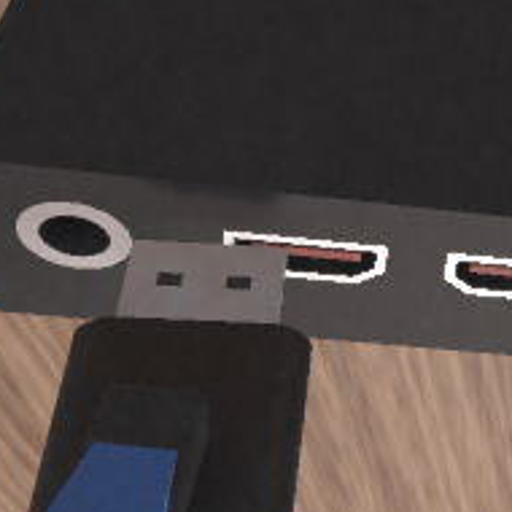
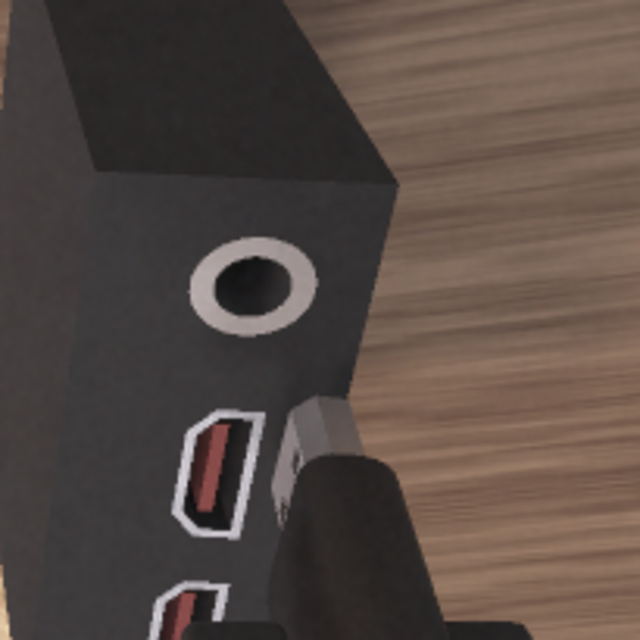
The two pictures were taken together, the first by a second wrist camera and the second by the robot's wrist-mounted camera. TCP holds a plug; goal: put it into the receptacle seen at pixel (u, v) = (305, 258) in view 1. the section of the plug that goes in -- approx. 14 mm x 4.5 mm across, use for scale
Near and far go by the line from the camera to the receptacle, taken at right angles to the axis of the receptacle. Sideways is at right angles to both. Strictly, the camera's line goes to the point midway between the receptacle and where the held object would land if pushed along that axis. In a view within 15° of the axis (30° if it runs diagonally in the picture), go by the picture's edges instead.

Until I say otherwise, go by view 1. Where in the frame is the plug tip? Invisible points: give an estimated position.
[212, 253]

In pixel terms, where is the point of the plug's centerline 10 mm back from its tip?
[195, 348]

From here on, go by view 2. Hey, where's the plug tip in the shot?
[306, 450]

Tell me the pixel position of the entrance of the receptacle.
[215, 474]

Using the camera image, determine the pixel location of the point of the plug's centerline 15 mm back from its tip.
[344, 599]

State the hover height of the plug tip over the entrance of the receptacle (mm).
4.5 mm

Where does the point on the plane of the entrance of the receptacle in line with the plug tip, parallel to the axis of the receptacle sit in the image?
[290, 412]

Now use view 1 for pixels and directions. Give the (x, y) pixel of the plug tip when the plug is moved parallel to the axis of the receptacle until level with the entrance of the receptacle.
[222, 216]

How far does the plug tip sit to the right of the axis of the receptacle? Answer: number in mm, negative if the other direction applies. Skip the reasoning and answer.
-8.9

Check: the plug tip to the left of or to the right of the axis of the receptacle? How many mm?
left, 8.9 mm

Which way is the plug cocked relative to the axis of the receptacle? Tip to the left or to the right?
left

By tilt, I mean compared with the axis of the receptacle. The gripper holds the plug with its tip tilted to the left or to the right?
The tip is tilted to the left.

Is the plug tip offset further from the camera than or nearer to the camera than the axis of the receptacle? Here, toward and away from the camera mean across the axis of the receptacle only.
nearer

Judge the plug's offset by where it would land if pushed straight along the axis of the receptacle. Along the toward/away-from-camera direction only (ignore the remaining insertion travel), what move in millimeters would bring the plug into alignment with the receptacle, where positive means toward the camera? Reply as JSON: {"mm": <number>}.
{"mm": -4.7}

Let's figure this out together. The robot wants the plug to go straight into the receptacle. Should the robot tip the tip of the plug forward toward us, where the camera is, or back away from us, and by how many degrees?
Back away from us, 5 degrees.

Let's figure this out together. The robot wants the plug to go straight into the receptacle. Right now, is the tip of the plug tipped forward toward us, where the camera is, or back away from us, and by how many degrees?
Forward toward us, 5 degrees.
